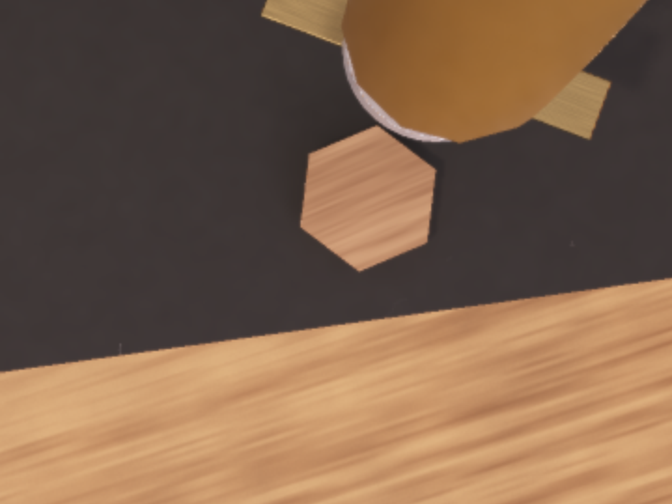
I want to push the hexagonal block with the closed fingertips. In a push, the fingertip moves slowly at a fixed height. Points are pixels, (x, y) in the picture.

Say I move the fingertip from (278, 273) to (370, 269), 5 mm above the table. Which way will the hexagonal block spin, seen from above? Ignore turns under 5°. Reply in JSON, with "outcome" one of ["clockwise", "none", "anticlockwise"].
{"outcome": "anticlockwise"}
